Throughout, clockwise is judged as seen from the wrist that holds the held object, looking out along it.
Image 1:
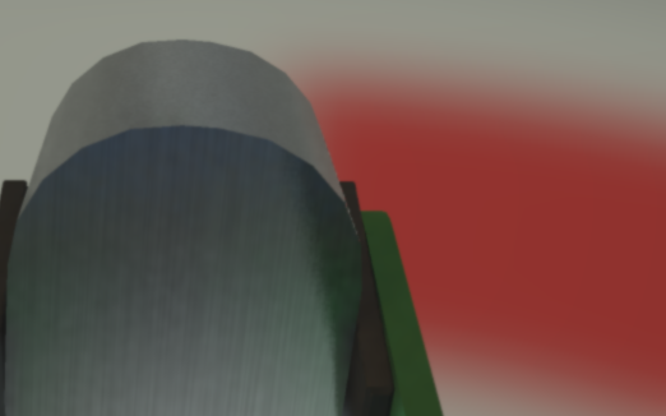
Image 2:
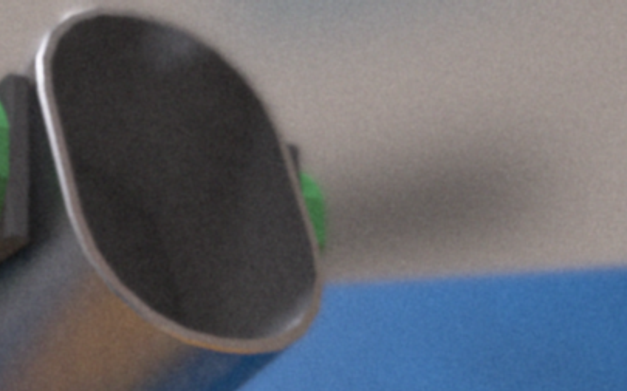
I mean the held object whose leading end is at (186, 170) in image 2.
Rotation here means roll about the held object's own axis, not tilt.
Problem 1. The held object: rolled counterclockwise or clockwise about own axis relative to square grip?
clockwise
